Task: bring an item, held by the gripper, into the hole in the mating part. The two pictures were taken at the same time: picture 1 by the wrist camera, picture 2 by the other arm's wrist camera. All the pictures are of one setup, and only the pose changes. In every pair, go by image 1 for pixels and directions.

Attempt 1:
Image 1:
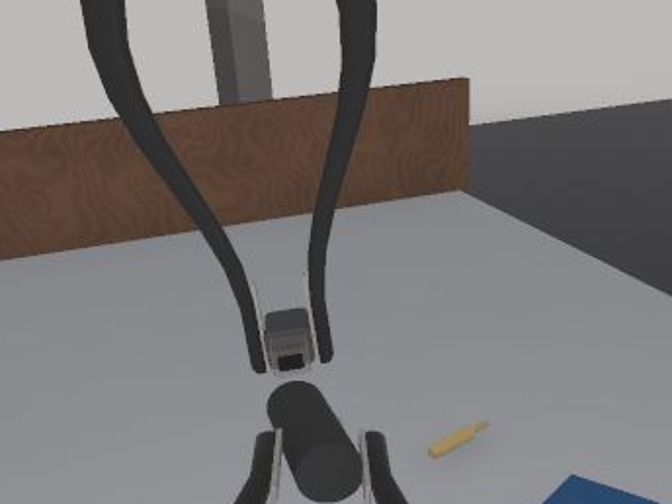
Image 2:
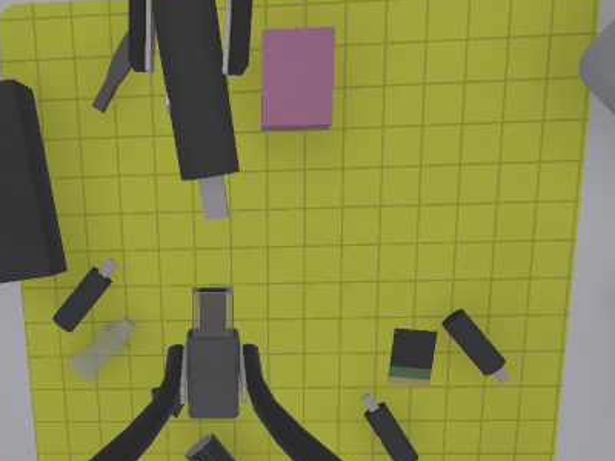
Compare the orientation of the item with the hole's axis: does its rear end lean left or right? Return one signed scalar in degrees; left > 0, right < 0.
-8.5
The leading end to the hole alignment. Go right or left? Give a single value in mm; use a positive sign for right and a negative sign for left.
1
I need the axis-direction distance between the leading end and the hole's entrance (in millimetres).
17

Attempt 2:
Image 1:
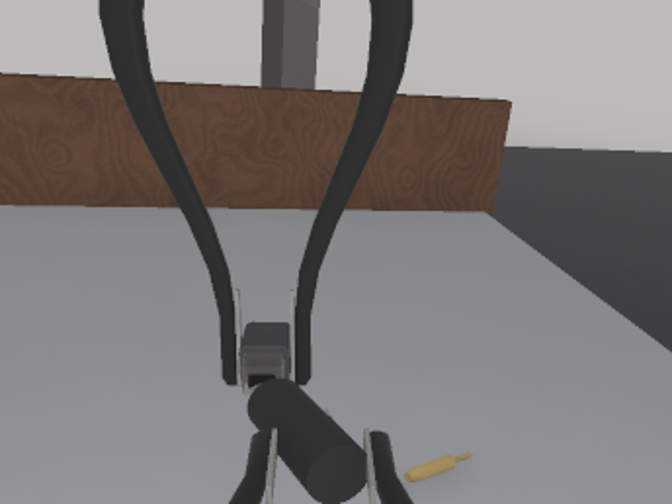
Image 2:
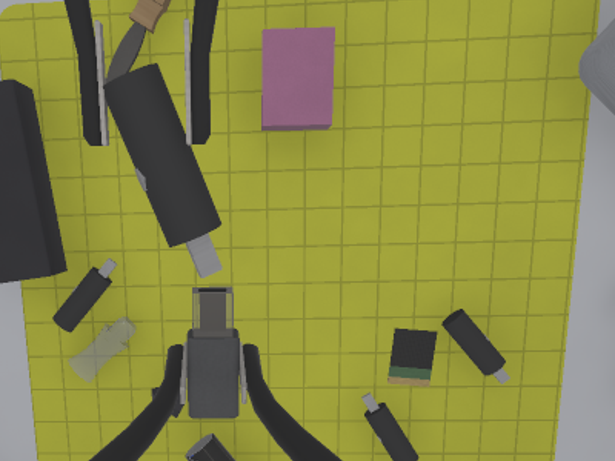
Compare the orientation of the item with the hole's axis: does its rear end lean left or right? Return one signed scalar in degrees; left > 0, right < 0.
-21.4
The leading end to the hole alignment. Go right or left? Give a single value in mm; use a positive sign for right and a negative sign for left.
0
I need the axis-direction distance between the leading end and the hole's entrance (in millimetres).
4
